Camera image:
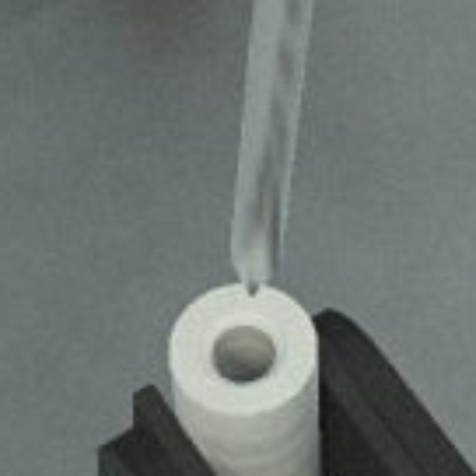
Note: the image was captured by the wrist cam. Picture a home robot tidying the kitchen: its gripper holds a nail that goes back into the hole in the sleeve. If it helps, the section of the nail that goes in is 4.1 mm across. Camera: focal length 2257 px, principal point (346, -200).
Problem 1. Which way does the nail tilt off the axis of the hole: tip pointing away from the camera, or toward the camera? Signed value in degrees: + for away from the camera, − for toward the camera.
3

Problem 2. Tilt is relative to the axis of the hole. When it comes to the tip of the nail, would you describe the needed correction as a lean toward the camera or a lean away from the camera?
Toward

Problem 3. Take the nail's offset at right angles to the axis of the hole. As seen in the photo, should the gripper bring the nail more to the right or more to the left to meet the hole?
It should bring it more to the left.

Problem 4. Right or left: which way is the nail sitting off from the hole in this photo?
right

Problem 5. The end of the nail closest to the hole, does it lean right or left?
It leans left.

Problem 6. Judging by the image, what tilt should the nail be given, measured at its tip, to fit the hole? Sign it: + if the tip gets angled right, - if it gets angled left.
5°

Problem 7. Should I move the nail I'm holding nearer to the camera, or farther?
I should move it nearer.

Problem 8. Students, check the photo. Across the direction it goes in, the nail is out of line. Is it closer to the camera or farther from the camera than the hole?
Farther
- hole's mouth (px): (243, 347)
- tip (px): (251, 293)
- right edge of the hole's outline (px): (275, 345)
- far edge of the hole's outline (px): (241, 319)
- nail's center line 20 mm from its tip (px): (265, 161)
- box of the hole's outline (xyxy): [210, 319, 275, 377]
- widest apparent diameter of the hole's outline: 66 px
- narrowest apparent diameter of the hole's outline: 58 px
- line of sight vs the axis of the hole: 31°
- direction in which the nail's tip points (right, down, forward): [-0.09, 0.67, 0.74]
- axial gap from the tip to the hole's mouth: 6.4 mm
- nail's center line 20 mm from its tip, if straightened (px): (242, 153)
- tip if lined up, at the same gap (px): (240, 307)
